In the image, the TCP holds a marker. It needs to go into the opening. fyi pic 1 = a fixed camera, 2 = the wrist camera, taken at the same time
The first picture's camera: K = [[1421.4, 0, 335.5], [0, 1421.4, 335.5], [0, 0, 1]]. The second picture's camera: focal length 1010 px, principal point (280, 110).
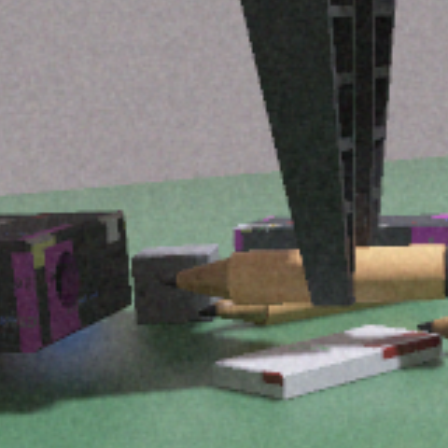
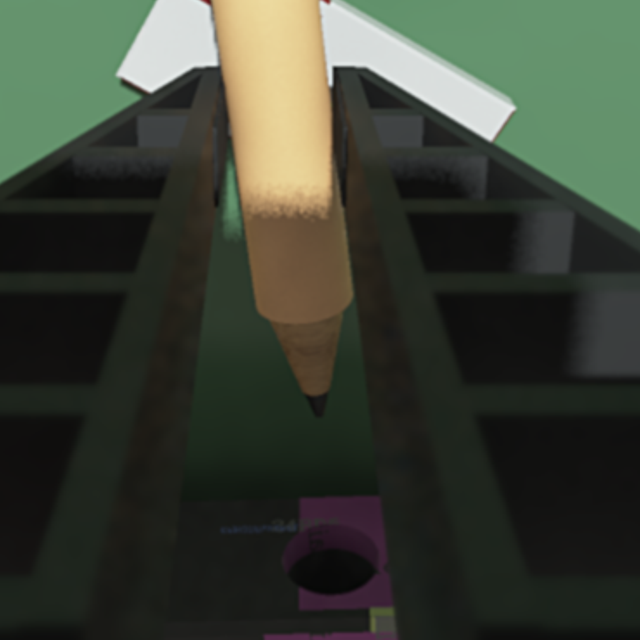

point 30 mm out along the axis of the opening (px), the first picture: (164, 277)
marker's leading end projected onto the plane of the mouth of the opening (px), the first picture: (69, 283)
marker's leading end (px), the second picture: (319, 415)
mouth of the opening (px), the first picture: (67, 279)
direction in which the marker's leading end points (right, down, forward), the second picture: [0.12, 0.94, 0.31]
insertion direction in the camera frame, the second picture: [0.06, 0.95, 0.32]
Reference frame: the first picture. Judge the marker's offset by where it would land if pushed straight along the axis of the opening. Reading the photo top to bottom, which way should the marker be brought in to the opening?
Toward the top
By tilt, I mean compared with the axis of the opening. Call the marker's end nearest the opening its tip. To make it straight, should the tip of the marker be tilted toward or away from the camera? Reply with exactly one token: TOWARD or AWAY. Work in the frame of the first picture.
AWAY
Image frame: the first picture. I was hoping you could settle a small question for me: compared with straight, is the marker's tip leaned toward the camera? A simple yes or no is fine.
Yes
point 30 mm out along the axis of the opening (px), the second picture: (324, 410)
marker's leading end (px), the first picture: (160, 281)
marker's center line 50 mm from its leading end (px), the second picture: (282, 132)
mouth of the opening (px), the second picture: (331, 558)
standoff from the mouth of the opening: 28 mm
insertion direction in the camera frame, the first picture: [-0.97, 0.01, 0.23]
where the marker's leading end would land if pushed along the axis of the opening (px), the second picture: (326, 553)
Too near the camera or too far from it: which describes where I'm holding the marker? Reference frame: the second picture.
Too far from it.
